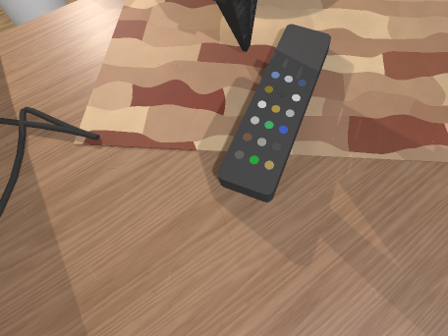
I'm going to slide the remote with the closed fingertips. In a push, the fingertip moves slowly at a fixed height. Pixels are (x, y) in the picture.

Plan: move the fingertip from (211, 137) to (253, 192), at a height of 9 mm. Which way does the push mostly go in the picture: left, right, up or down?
down

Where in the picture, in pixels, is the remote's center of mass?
(280, 103)

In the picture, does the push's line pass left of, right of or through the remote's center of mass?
Left of it

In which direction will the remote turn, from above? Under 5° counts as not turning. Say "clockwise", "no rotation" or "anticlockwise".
anticlockwise
